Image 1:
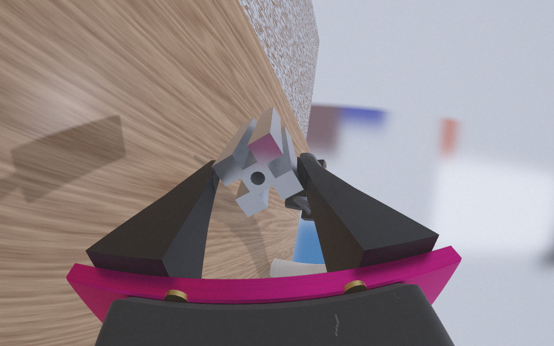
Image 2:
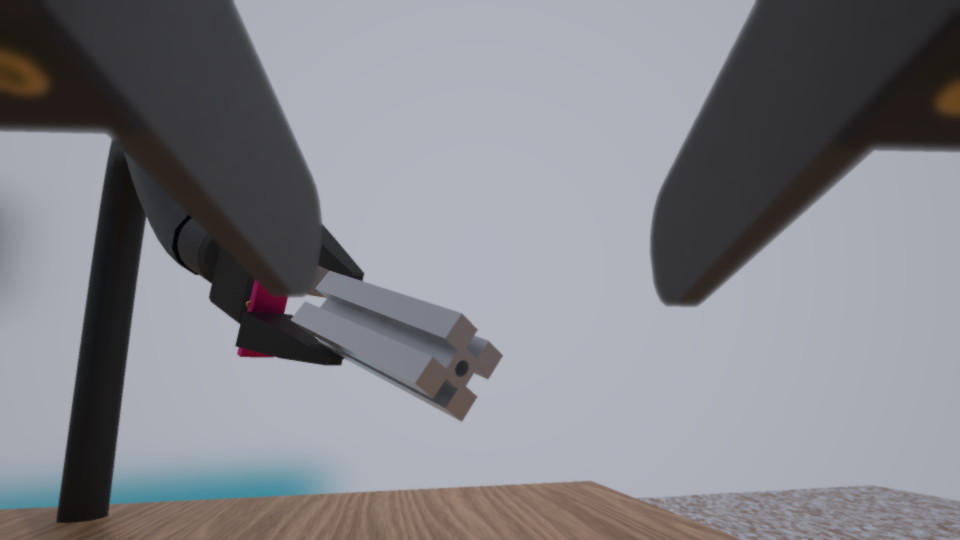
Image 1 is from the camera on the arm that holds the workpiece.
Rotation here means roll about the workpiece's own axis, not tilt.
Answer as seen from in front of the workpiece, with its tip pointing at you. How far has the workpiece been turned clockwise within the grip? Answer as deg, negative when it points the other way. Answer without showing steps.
29.7

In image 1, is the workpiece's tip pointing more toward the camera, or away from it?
Away

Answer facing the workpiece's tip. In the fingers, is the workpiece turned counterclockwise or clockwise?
Clockwise

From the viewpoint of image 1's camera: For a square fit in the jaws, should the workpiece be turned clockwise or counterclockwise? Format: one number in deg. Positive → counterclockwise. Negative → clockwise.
-29.7
